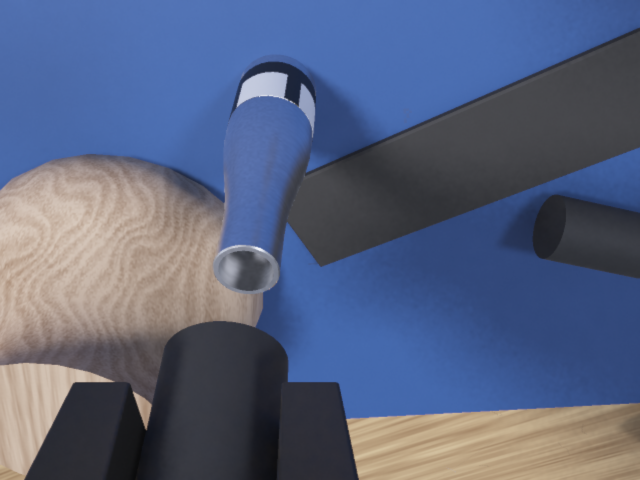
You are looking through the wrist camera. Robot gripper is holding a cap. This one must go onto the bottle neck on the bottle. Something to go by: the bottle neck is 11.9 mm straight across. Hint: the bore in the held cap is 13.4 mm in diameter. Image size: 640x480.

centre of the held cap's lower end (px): (226,359)
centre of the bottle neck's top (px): (246,271)
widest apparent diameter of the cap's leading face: 125 px
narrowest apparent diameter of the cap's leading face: 75 px
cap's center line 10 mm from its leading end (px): (218,420)
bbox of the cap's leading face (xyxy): [163, 319, 288, 395]
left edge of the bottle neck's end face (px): (212,265)
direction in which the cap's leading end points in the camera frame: [0.00, -0.68, 0.73]
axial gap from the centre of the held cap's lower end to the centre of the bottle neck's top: 22.9 mm
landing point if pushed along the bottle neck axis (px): (245,253)
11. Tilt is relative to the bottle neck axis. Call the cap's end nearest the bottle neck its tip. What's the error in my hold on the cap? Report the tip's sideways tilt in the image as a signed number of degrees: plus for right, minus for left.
-2.4°
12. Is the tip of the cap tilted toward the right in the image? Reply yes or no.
no
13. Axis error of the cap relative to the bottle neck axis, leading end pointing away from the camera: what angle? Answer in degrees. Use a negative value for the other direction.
-1.6
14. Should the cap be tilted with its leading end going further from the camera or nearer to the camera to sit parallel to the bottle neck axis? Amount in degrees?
further, 1.6 degrees
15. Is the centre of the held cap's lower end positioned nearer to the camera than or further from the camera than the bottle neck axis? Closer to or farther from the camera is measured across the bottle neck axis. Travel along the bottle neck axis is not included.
nearer
